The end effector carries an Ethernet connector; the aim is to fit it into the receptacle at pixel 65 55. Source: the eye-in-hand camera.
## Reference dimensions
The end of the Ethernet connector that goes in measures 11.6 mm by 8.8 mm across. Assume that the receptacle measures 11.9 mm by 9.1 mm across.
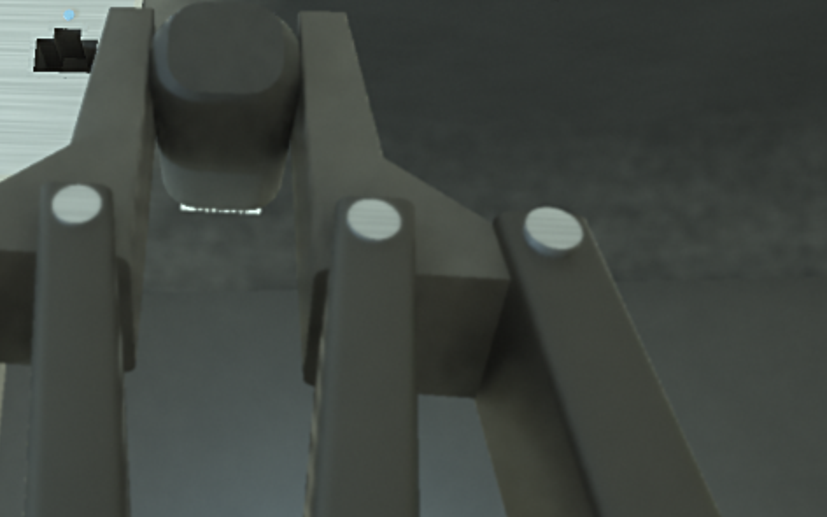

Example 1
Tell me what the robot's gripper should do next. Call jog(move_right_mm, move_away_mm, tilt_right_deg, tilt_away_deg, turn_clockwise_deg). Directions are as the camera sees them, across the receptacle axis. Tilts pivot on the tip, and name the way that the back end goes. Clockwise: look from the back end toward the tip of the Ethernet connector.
jog(-21.6, 38.3, 0, 0, 0)
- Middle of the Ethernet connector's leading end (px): [220, 190]
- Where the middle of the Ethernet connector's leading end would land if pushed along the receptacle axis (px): [219, 232]
